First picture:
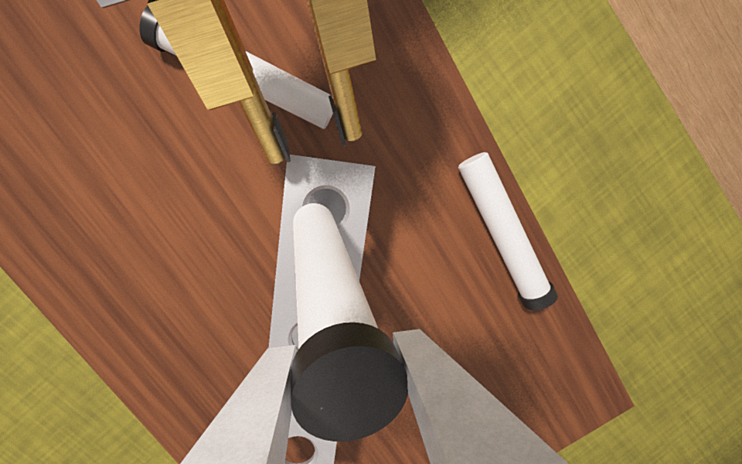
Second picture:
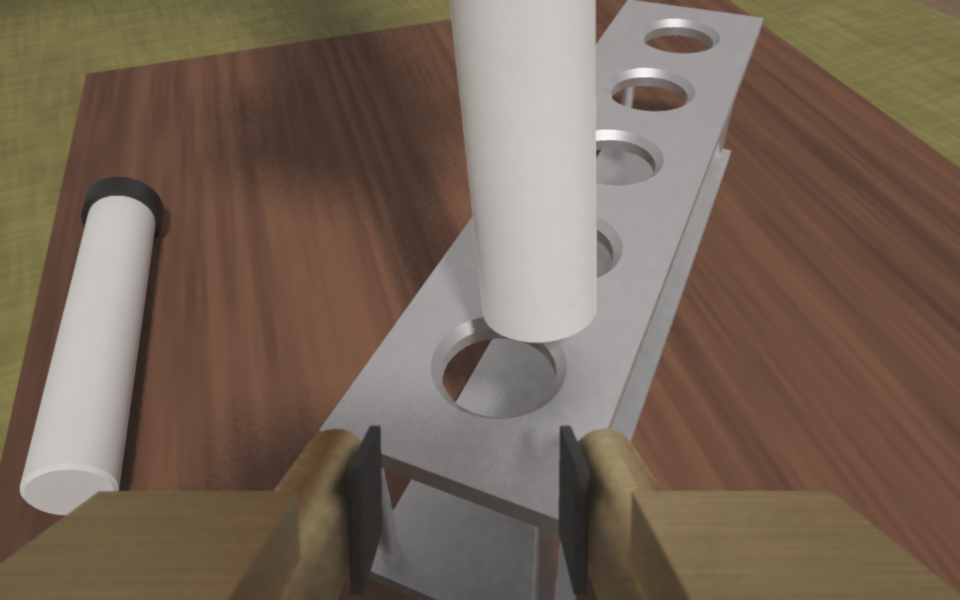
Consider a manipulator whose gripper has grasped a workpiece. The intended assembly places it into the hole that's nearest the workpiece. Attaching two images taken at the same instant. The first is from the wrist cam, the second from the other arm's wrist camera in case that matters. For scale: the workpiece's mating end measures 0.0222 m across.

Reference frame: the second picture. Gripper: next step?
Tilt the workpiece's rear end 4 degrees right and 10 degrees towards the camera, pivoting on its leading end. Shift the workpiece 8.1 mm left and 4.1 mm towards the camera. Then slide it straight in.
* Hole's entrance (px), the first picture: [326, 209]
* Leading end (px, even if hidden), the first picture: [313, 222]
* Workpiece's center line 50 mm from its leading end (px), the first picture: [321, 259]
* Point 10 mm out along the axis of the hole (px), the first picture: [325, 211]
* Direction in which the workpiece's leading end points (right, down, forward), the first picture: [-0.18, -0.33, 0.93]
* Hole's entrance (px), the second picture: [498, 363]
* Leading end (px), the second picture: [539, 312]
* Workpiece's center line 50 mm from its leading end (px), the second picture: [525, 54]
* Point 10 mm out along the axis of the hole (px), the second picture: [498, 329]
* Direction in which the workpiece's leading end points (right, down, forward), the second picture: [0.09, 0.83, 0.55]
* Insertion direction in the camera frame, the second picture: [0.03, 0.72, 0.69]
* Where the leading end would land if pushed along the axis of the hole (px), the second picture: [538, 349]
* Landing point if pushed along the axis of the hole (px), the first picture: [314, 219]
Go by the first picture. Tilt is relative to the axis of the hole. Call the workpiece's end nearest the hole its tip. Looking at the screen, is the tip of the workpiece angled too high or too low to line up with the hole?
Too high
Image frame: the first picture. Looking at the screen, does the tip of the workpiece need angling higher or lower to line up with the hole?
Lower
